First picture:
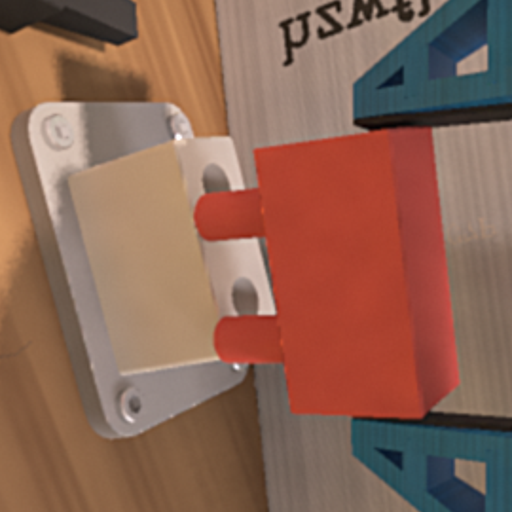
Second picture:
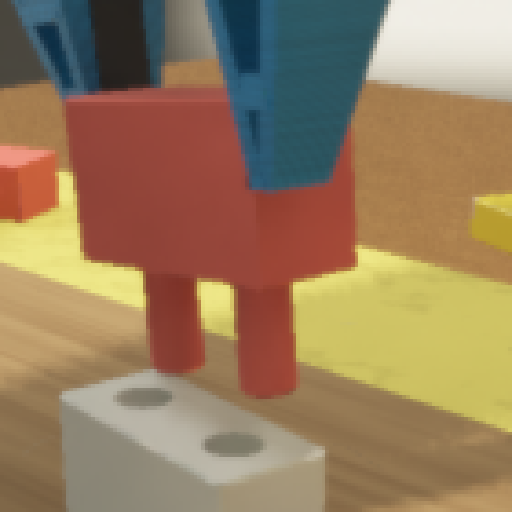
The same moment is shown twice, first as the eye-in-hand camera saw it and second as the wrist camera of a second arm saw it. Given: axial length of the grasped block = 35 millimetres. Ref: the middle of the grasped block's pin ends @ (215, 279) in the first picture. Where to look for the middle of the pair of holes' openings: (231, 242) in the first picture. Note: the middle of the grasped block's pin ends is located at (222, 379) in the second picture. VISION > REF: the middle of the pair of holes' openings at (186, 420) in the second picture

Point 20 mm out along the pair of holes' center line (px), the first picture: (335, 217)
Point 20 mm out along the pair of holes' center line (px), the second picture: (184, 261)
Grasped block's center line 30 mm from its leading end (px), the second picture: (201, 138)
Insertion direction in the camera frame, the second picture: [-0.01, 0.87, 0.48]
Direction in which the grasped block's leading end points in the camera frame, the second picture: [0.08, 0.92, 0.39]
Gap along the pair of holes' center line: 0.0018 m
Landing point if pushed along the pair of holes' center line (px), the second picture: (222, 392)
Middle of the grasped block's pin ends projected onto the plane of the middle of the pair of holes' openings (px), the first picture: (206, 281)
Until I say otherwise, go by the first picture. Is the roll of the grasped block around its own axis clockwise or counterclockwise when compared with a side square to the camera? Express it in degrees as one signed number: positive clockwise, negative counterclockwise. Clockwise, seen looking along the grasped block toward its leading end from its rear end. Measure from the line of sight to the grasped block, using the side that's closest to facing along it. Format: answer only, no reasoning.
-9
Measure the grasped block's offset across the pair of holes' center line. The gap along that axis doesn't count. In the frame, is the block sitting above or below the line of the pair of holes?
Below
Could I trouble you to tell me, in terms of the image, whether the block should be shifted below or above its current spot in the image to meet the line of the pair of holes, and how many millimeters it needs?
Above, 5.1 mm
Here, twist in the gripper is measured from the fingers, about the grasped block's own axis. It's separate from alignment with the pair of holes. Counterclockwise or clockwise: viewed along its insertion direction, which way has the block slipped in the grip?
It has slipped counterclockwise in the grip.
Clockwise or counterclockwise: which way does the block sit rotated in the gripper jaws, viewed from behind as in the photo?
Counterclockwise
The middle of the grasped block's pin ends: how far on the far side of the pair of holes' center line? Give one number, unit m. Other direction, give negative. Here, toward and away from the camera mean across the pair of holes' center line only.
-0.0091
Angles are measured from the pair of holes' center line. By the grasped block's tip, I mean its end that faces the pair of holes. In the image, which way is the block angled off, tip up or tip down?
Tip up
